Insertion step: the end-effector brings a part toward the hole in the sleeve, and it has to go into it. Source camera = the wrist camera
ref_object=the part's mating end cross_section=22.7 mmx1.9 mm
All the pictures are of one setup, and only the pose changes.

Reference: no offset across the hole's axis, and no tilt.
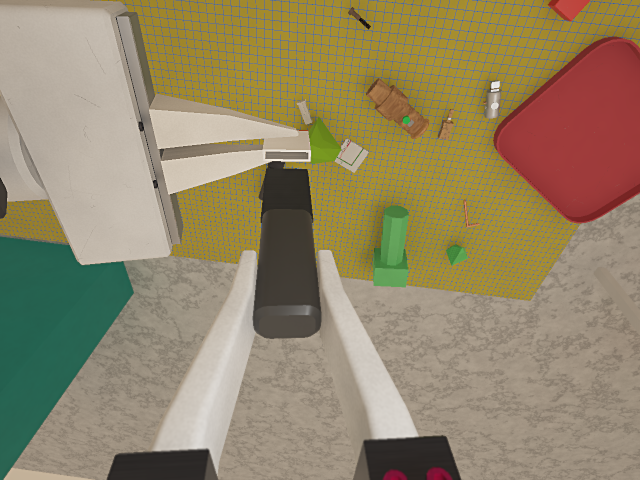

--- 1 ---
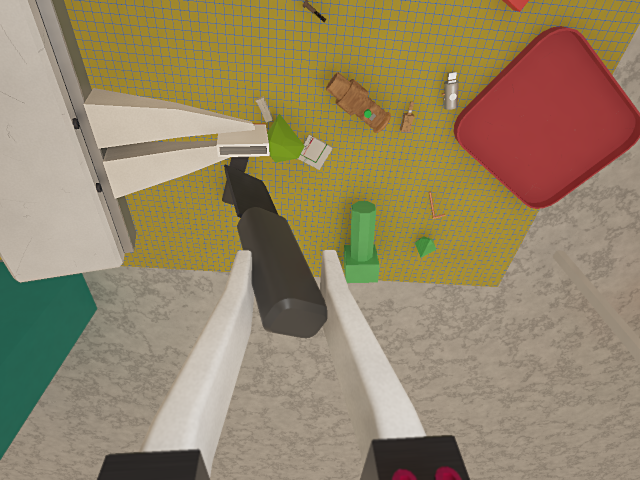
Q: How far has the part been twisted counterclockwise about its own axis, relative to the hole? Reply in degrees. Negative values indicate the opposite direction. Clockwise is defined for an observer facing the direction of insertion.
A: -32
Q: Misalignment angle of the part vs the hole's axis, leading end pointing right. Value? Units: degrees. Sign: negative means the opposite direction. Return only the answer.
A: -8
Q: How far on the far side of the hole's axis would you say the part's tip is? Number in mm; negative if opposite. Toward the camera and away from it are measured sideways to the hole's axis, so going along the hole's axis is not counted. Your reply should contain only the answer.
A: 8
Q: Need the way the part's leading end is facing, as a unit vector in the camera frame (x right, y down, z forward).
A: [-0.32, -0.57, 0.76]

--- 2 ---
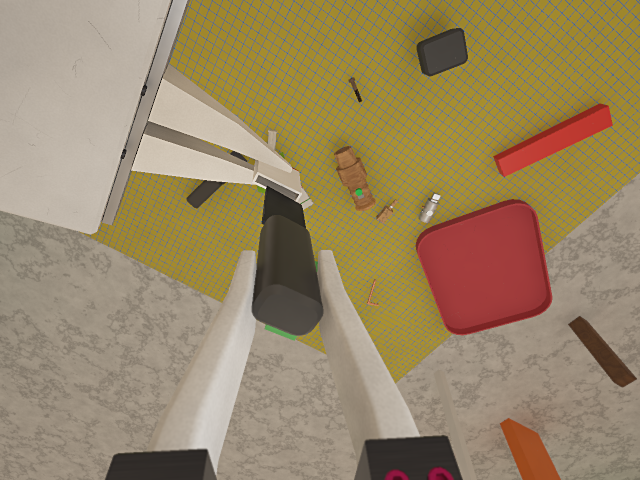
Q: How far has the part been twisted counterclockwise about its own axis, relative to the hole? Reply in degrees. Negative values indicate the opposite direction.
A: -2
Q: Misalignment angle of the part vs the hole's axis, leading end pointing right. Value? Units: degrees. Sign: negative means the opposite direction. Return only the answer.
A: 0
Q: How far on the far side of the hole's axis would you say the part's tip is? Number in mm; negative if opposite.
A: 4
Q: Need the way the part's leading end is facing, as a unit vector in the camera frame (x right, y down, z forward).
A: [-0.10, -0.44, 0.89]

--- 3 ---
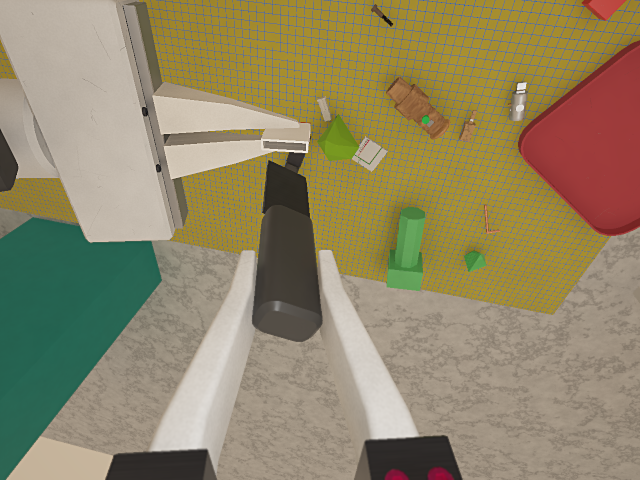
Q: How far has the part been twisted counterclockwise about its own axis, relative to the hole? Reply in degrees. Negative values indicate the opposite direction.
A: -27
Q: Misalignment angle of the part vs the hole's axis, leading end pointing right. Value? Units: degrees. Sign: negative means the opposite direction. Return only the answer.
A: -5
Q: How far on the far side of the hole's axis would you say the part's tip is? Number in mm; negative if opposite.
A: 2
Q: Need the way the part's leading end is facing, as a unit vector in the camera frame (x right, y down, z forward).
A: [-0.08, -0.60, 0.80]

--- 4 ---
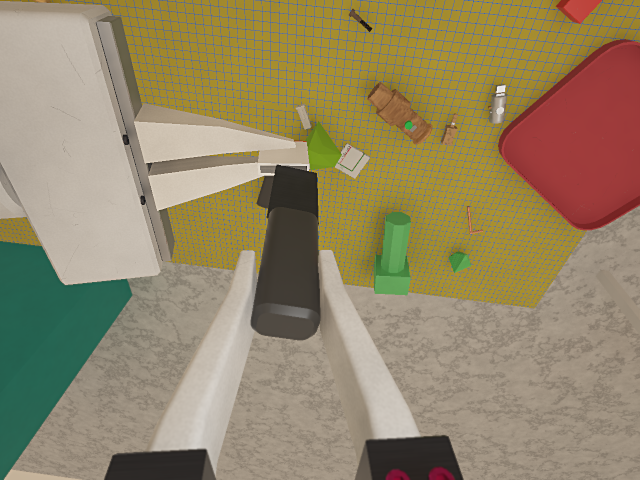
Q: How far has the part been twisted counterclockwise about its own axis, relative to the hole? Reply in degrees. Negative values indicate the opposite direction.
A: -11
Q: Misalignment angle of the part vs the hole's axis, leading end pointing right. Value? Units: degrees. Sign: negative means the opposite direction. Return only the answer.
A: 3
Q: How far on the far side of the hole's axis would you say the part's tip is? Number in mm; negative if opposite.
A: 0
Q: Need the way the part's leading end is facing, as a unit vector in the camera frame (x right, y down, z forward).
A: [-0.02, -0.60, 0.80]

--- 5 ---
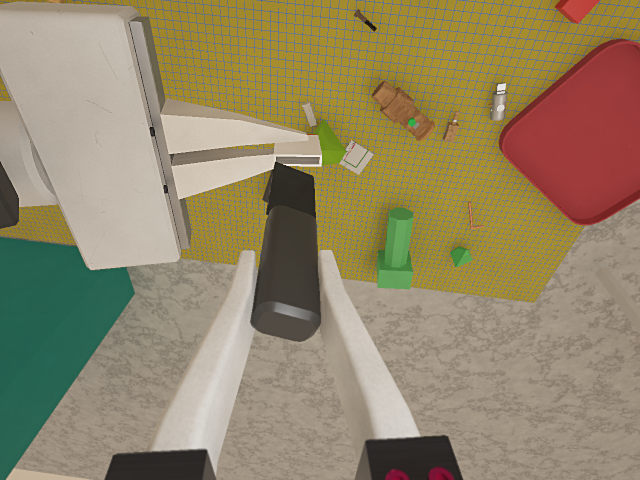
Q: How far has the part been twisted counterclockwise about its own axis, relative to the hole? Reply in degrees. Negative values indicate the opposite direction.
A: -21
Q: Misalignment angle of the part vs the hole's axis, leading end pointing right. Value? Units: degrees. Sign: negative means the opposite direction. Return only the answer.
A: 2
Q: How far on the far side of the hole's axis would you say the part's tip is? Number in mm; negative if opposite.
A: -2
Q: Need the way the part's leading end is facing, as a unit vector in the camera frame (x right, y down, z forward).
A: [-0.03, -0.60, 0.80]

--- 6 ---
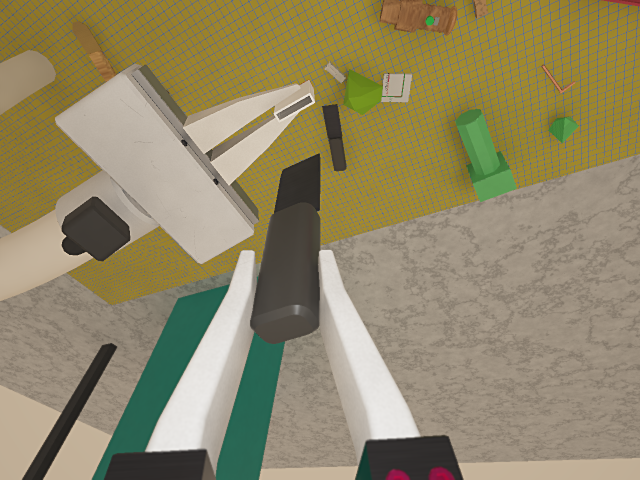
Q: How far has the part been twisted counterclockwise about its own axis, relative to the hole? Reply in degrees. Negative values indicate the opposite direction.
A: -2
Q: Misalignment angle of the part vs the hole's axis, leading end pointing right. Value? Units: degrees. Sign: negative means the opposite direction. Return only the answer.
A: 3
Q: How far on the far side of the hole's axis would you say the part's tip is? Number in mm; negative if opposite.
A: 8
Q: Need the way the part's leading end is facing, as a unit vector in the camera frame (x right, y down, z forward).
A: [0.01, -0.64, 0.77]

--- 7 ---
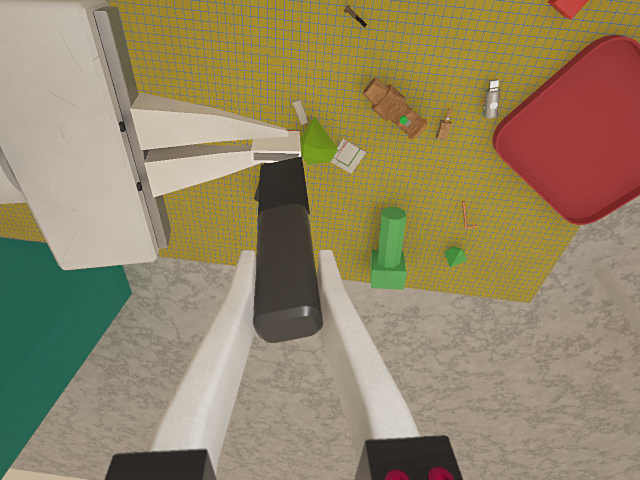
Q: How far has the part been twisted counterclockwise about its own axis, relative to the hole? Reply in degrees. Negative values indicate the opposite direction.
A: 13
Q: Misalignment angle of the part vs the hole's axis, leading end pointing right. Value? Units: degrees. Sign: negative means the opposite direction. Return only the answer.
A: -2
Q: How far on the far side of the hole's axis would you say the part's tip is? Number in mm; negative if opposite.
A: -2
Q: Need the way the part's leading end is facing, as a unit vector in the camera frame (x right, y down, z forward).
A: [-0.10, -0.65, 0.76]
